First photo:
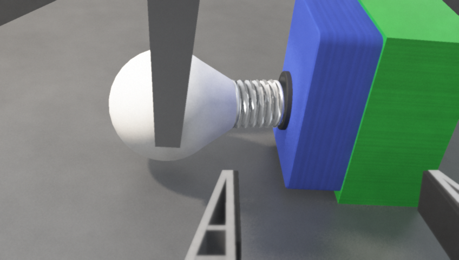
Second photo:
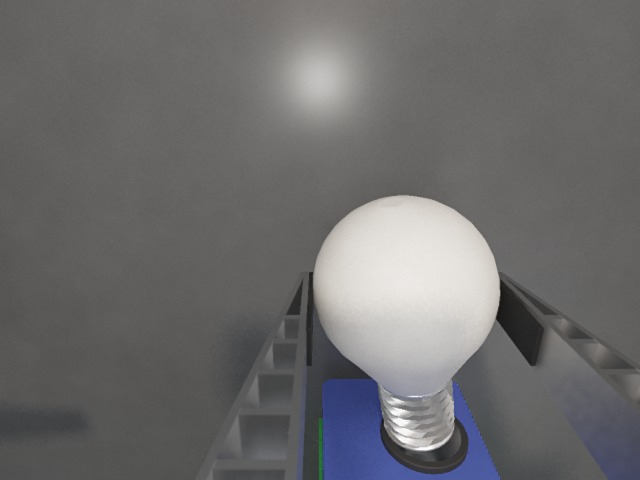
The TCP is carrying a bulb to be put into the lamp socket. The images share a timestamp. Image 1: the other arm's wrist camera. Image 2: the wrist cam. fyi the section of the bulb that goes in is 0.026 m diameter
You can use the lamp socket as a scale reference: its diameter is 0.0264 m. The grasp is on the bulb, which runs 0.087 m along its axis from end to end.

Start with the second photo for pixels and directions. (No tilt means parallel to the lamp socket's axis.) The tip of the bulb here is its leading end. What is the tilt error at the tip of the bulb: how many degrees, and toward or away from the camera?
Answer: 5.1° away from the camera
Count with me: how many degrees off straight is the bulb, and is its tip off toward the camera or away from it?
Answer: 5.1 degrees, away from the camera.
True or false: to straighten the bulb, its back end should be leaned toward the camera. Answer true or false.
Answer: false
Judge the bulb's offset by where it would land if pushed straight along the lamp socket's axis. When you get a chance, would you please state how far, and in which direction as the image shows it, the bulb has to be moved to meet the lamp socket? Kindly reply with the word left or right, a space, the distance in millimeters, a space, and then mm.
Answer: right 2.0 mm
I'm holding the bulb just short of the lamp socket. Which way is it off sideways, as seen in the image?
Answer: Left.
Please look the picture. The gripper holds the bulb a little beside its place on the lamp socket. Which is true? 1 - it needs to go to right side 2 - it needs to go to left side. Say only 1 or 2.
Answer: 1
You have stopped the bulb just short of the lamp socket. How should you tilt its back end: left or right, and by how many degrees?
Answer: Right, 9.5°
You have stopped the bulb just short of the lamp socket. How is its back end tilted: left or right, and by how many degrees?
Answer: Left, 9.5°
